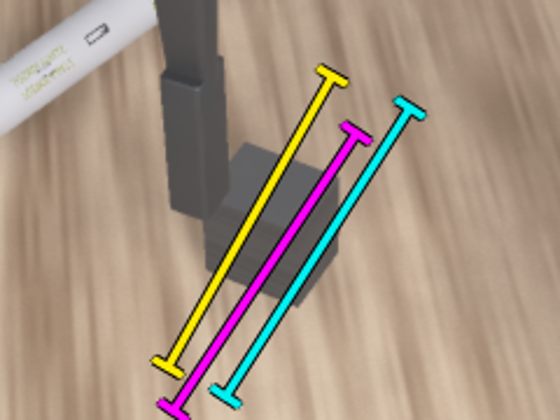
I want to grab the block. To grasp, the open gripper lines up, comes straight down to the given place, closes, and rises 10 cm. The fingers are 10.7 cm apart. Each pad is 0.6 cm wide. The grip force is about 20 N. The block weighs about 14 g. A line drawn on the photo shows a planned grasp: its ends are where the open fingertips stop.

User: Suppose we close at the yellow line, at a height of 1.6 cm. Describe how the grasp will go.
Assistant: It's held firmly, and lifts cleanly.
